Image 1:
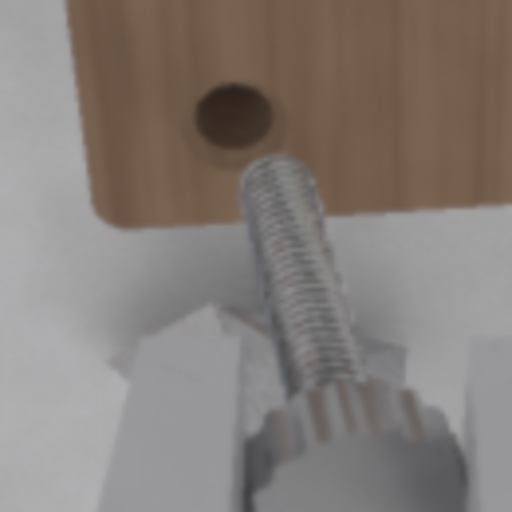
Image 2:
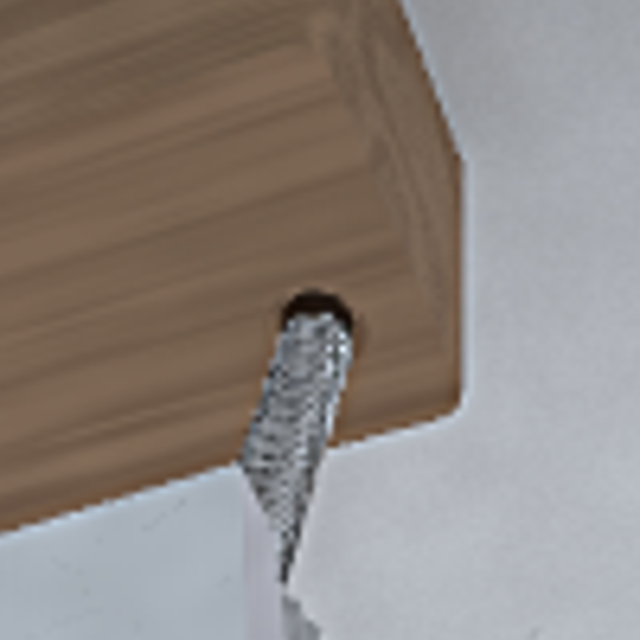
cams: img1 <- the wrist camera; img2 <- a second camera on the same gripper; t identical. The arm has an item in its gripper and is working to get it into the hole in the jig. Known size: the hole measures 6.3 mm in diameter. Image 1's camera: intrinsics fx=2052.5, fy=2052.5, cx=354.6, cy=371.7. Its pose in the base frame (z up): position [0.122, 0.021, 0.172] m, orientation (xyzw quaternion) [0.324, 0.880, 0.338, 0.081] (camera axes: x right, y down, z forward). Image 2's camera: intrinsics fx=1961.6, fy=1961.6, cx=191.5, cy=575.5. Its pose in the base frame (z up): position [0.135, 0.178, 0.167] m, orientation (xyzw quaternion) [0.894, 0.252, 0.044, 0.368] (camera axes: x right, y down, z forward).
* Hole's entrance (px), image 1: (234, 125)
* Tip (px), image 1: (275, 185)
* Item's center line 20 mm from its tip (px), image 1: (311, 327)
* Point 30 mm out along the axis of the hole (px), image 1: (248, 370)
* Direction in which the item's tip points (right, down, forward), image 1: [-0.16, -0.57, 0.81]
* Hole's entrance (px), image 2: (314, 331)
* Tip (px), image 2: (317, 343)
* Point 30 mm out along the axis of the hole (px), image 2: (288, 579)
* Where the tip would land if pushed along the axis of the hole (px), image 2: (322, 298)
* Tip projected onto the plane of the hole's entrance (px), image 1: (272, 141)

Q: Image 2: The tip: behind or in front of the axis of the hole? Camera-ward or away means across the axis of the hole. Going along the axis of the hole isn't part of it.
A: In front

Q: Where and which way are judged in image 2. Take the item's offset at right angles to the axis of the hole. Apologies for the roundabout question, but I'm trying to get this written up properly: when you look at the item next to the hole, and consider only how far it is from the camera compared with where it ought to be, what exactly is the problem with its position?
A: It's too close to the camera

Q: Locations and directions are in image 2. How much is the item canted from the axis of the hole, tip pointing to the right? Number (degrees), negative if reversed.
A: 7

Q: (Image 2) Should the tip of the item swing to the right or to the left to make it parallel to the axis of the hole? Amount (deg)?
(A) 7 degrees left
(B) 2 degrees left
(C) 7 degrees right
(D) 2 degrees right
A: A
